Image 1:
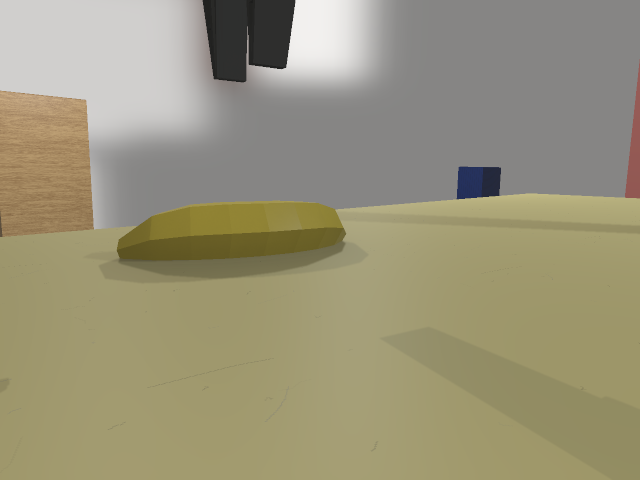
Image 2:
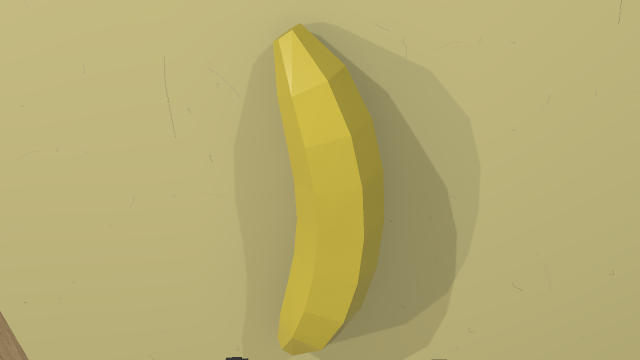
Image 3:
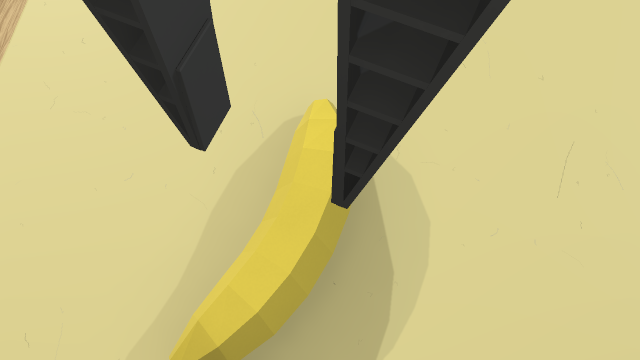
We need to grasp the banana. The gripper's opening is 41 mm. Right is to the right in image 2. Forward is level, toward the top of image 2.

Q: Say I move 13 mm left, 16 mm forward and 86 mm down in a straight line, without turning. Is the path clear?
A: No.
